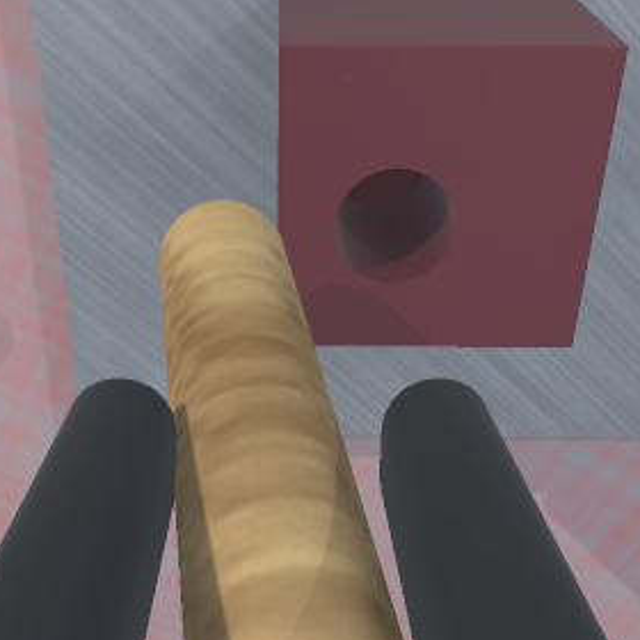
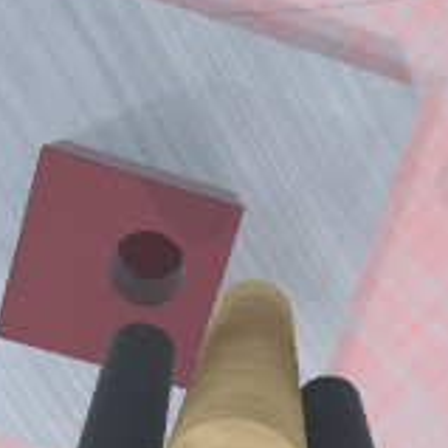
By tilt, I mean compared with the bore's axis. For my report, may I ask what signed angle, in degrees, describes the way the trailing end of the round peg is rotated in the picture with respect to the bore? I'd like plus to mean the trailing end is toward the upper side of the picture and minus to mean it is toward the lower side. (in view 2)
+2°
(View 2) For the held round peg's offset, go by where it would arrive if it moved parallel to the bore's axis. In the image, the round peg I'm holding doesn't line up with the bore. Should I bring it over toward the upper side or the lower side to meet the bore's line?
upper
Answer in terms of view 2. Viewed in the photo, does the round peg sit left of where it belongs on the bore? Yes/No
No
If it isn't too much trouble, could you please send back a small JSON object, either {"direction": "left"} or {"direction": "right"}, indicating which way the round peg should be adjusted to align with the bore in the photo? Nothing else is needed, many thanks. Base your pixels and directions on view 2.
{"direction": "left"}
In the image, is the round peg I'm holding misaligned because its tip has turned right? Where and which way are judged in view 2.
Yes
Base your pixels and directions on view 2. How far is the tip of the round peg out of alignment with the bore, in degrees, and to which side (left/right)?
6 degrees, right
